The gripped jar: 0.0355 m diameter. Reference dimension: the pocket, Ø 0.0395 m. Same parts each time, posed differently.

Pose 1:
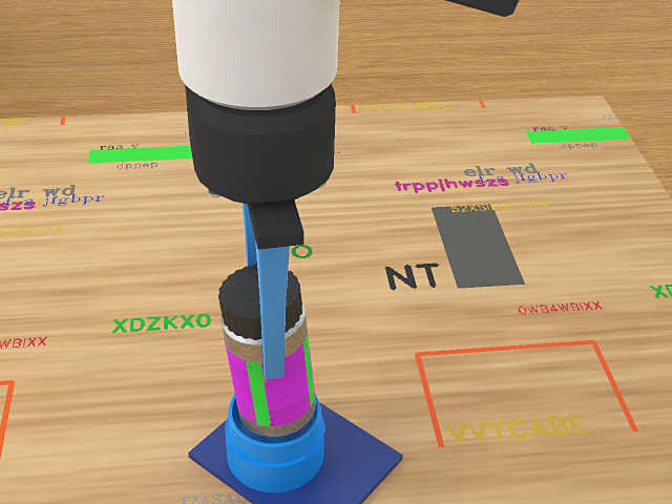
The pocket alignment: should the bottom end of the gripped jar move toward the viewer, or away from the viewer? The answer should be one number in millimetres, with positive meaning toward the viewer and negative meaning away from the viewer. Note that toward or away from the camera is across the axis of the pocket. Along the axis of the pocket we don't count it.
-1.3
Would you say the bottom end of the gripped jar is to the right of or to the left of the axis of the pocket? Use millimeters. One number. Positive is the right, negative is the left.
1.4
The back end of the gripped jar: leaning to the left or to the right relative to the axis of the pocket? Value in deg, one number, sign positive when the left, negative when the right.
5.3
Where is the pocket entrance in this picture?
[274, 409]
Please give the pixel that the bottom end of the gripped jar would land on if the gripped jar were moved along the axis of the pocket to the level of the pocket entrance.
[277, 411]
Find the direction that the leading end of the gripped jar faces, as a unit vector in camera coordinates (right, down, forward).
[0.06, 0.77, 0.63]

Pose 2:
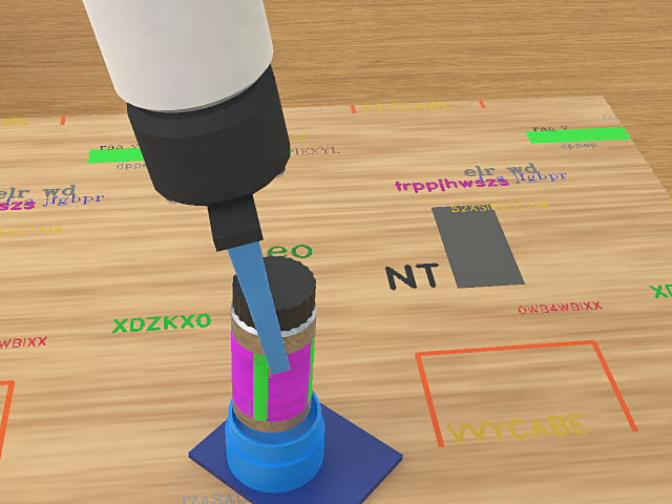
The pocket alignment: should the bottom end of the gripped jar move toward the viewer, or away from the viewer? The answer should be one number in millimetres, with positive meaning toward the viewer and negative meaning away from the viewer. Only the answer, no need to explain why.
-4.3
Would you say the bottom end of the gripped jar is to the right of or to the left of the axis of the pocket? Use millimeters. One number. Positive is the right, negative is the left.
-1.3
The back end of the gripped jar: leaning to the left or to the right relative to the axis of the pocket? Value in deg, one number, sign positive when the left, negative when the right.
-1.7
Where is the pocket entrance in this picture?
[274, 409]
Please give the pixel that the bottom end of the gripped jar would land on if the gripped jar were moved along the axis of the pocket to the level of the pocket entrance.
[271, 416]
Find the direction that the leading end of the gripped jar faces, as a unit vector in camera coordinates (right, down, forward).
[-0.06, 0.78, 0.62]

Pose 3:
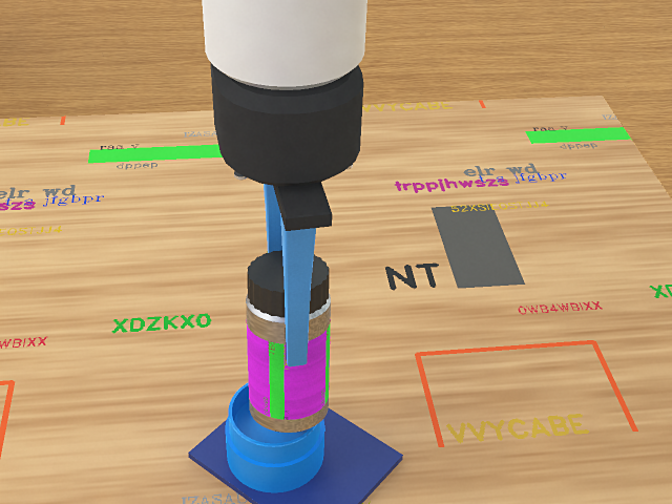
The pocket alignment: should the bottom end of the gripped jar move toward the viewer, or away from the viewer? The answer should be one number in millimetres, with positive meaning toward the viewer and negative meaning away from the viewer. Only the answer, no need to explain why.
-7.4
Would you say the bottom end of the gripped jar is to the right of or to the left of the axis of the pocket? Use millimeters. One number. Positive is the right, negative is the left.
6.5
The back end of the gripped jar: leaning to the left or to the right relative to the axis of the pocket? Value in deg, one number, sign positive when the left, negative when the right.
-0.1
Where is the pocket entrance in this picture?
[274, 409]
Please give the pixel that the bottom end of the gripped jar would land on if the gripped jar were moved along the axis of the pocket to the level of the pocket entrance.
[289, 421]
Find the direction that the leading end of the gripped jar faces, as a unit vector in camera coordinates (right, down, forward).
[-0.02, 0.86, 0.51]

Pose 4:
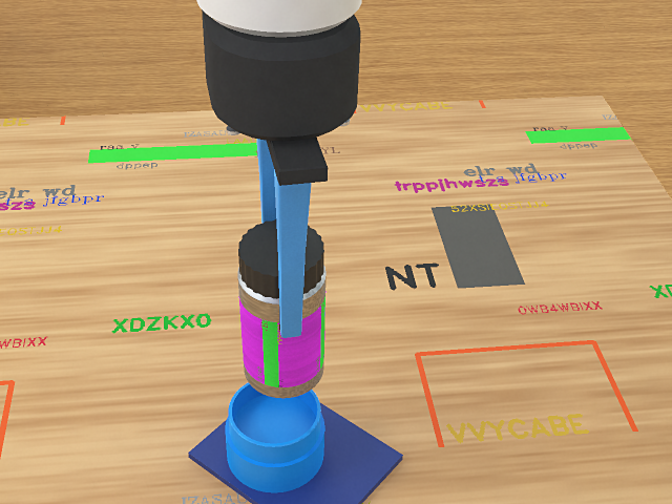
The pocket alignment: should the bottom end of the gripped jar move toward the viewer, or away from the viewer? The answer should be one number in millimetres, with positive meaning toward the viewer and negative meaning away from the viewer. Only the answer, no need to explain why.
0.9
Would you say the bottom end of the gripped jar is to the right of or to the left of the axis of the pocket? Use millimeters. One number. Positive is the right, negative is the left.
4.5
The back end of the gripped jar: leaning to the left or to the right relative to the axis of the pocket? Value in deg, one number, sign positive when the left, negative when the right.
0.5
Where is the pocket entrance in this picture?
[274, 409]
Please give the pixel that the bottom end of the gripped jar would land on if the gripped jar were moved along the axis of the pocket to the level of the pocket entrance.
[284, 407]
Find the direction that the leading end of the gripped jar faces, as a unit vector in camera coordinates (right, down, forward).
[-0.02, 0.74, 0.67]

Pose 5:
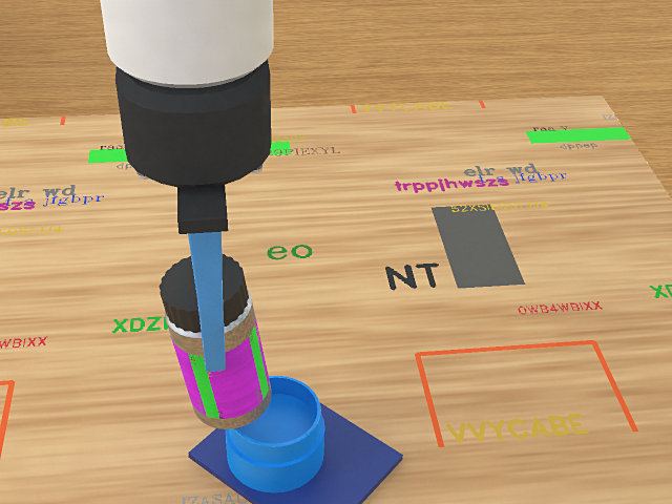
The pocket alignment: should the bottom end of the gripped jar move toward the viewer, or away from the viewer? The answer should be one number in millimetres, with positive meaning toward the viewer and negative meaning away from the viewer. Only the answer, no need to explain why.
-4.4
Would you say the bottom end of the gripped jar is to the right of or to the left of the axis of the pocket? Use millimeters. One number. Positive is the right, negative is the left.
-18.7
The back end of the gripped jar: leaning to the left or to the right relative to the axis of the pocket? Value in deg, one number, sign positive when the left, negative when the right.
7.3
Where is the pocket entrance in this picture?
[274, 409]
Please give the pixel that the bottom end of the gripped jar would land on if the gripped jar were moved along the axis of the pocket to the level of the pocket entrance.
[234, 419]
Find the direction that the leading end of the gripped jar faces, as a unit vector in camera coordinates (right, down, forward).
[0.10, 0.75, 0.66]

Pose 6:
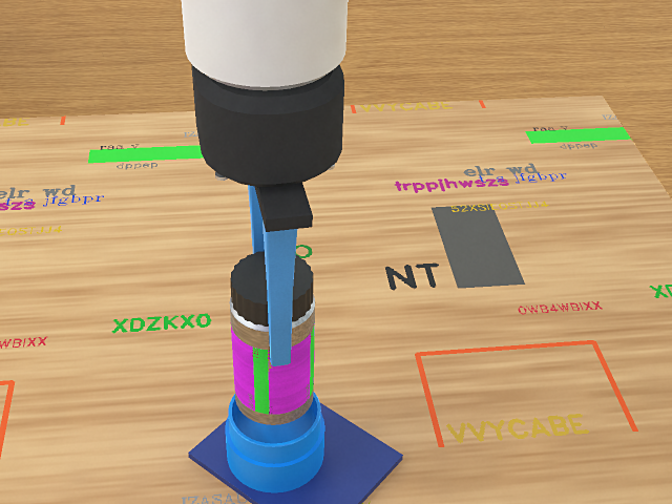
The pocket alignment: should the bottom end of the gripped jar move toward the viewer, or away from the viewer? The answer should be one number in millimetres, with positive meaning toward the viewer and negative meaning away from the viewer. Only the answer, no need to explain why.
0.0
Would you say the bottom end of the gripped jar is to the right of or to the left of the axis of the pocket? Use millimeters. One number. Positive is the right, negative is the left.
0.0
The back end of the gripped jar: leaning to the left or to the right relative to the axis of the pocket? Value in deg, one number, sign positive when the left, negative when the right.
0.0
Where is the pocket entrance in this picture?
[274, 409]
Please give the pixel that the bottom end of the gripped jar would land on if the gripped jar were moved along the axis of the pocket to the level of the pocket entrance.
[274, 409]
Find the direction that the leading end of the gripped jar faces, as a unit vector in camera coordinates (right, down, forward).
[-0.03, 0.77, 0.64]

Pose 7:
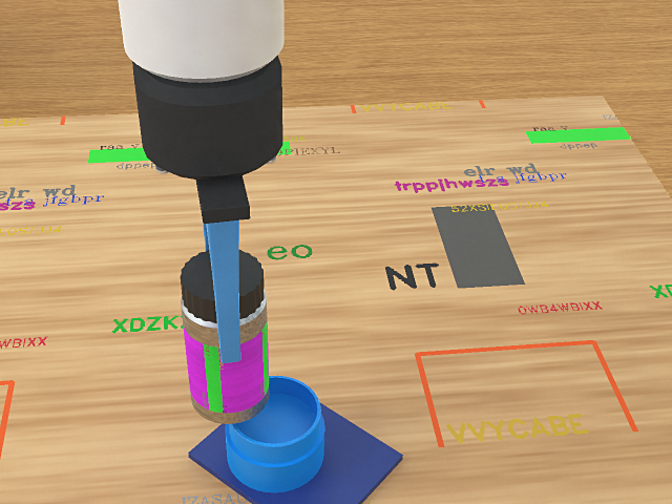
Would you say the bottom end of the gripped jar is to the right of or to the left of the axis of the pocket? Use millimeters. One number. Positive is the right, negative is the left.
-19.9
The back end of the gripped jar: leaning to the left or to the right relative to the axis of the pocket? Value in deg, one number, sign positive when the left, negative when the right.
0.2
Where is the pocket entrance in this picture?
[274, 409]
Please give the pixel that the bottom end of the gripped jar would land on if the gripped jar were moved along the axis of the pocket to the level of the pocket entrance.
[231, 408]
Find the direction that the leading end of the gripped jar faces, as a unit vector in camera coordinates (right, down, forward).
[-0.02, 0.78, 0.62]

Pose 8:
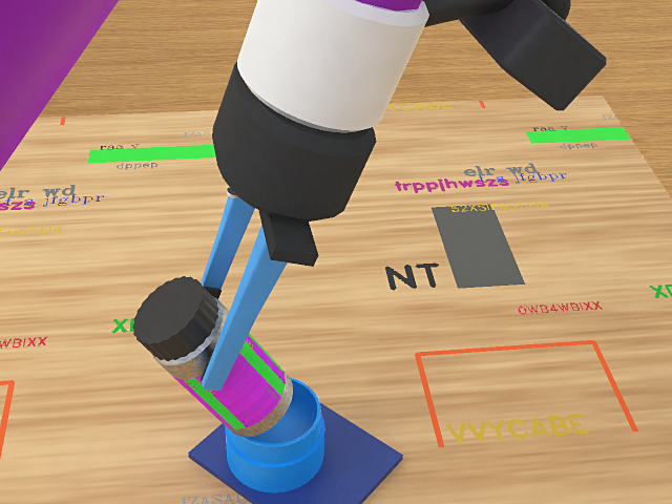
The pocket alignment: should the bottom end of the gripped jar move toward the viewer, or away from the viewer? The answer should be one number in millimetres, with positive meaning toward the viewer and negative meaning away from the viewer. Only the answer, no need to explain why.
-3.6
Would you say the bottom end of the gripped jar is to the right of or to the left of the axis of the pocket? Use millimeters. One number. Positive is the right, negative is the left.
-6.2
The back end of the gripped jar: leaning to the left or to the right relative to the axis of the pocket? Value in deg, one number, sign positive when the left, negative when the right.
29.6
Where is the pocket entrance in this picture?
[274, 409]
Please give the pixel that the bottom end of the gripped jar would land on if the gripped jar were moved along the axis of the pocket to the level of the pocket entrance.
[261, 415]
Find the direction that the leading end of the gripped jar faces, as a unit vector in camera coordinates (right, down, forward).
[0.46, 0.62, 0.63]
